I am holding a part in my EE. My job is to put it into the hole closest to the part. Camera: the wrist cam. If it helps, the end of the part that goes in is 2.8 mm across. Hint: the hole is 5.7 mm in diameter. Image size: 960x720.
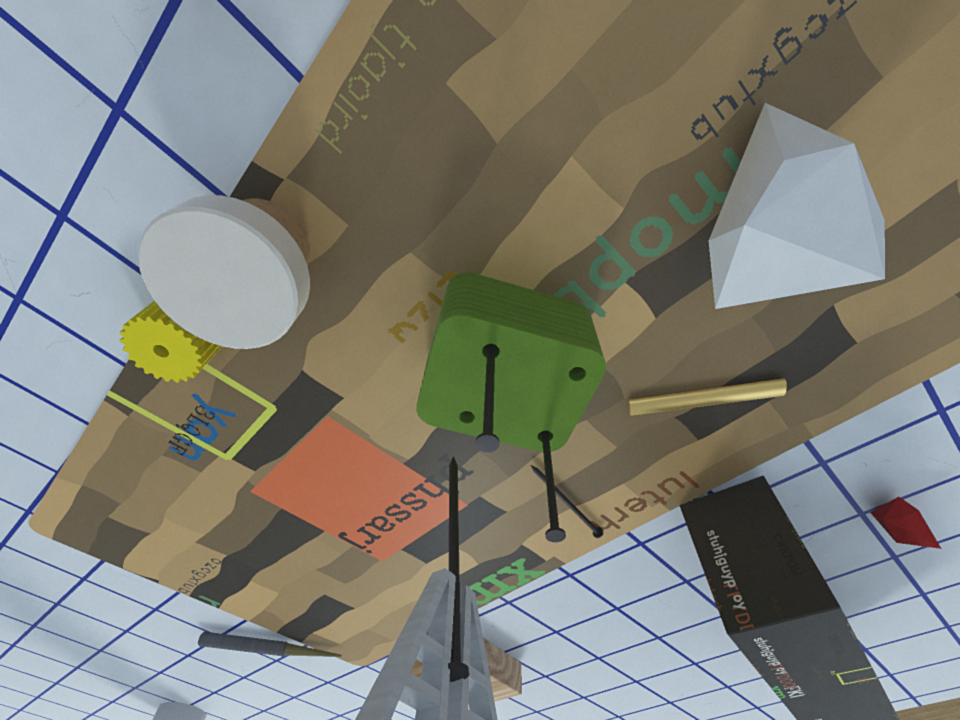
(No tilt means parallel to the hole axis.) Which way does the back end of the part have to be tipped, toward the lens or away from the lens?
Away from the lens

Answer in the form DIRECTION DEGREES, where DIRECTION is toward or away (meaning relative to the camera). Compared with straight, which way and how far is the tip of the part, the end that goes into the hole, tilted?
away 4

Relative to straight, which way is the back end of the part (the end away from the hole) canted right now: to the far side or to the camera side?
Camera side

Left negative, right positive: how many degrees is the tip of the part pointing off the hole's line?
-5°

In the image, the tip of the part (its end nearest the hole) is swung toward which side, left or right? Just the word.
left

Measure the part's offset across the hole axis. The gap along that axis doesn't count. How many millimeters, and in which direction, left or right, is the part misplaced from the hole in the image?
3 mm, left

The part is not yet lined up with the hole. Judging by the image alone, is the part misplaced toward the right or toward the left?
Toward the left

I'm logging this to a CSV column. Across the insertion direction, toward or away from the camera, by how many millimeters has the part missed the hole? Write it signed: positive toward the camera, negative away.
2

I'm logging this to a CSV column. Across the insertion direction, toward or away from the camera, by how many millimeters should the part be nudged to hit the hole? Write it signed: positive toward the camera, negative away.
-2

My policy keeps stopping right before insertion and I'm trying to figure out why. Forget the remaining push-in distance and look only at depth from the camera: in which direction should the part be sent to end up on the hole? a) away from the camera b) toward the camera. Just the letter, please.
a
